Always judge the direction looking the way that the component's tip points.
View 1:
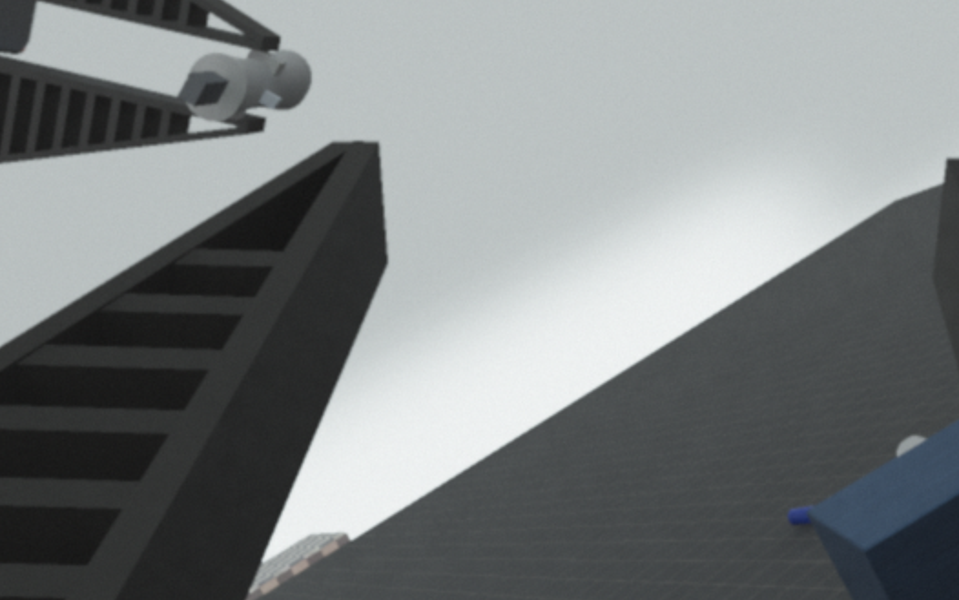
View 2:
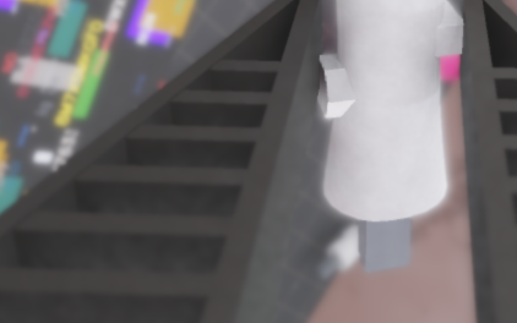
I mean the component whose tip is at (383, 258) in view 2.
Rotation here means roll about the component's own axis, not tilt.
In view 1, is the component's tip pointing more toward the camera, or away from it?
toward
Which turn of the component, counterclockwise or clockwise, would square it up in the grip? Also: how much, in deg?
19 degrees clockwise
